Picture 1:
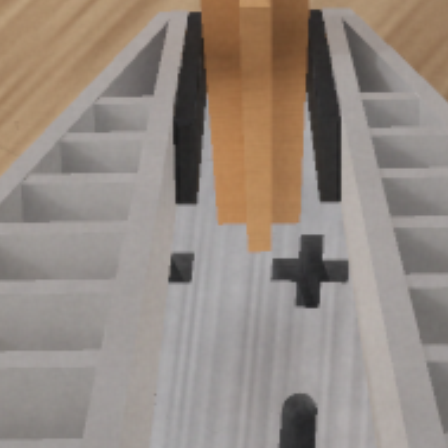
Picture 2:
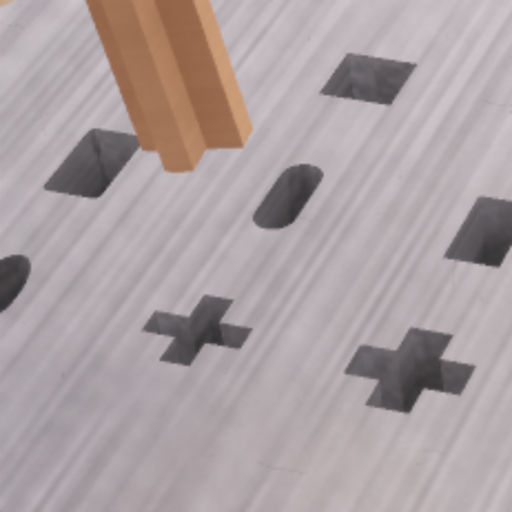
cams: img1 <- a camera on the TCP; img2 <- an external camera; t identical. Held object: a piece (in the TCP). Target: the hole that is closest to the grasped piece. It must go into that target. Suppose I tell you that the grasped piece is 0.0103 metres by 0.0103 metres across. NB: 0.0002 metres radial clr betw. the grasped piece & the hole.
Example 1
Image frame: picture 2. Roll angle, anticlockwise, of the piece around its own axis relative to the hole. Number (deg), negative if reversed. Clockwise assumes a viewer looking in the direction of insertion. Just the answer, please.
6
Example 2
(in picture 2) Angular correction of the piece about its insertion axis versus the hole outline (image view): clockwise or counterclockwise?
clockwise
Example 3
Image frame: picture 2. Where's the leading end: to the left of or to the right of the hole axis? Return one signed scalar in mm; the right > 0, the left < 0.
3.6
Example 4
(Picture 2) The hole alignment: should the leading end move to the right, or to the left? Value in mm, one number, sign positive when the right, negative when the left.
-3.6
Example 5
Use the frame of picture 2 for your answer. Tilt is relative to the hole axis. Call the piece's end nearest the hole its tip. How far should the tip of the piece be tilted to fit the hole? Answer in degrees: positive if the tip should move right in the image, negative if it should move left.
-8°
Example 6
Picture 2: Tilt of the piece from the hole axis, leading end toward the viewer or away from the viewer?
Toward
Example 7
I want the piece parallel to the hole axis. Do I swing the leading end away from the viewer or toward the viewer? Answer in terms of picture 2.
Away
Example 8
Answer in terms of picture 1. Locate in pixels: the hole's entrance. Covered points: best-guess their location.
(309,270)
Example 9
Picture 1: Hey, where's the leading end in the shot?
(258,214)
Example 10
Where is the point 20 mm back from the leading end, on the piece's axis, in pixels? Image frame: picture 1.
(257,144)
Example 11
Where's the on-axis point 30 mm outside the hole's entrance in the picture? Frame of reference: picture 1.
(275,175)
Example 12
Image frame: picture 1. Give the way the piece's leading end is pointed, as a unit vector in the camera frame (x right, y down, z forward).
[0.02, 0.53, 0.85]
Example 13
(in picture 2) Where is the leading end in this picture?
(199,143)
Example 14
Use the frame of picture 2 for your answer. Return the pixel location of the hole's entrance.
(197,329)
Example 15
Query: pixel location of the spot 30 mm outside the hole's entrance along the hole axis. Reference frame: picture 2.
(144,76)
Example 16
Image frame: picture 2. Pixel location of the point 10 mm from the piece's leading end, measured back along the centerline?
(165,51)
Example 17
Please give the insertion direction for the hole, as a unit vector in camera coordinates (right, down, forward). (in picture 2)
[0.00, 0.71, 0.70]
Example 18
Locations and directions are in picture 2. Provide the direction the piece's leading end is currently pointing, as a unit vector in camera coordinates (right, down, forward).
[0.16, 0.74, 0.66]
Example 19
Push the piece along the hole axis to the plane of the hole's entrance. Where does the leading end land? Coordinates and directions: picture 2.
(233,325)
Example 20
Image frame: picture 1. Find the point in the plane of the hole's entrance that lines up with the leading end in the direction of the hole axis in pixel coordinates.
(285,280)
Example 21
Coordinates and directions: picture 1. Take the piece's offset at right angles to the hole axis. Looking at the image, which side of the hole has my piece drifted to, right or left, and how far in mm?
Left, 3.7 mm
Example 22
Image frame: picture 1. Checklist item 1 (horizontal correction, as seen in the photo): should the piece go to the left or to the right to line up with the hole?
Right
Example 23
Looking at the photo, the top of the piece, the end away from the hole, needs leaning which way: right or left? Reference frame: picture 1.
left
